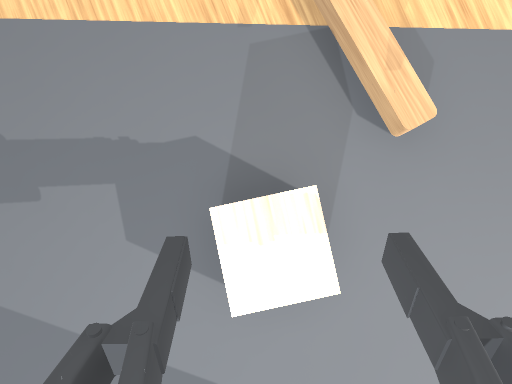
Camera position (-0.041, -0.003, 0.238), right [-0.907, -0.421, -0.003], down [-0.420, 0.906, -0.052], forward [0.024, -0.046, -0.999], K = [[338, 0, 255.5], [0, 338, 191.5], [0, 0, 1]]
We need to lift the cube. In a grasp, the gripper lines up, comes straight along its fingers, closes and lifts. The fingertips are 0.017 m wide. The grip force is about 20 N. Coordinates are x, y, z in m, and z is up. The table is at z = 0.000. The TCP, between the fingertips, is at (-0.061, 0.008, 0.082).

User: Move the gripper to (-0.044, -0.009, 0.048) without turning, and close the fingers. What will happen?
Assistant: It's held firmly, and lifts cleanly.

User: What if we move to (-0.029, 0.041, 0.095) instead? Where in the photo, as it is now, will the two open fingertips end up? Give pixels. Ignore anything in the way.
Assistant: (79, 293) and (292, 290)

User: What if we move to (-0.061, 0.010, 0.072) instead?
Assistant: (192, 251) and (375, 248)

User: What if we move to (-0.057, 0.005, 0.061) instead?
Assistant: (193, 237) and (364, 234)

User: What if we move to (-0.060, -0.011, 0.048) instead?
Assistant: (214, 212) and (373, 209)

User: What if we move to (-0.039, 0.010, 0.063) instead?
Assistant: (156, 230) and (329, 228)

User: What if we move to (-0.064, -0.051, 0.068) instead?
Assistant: (251, 144) and (427, 141)
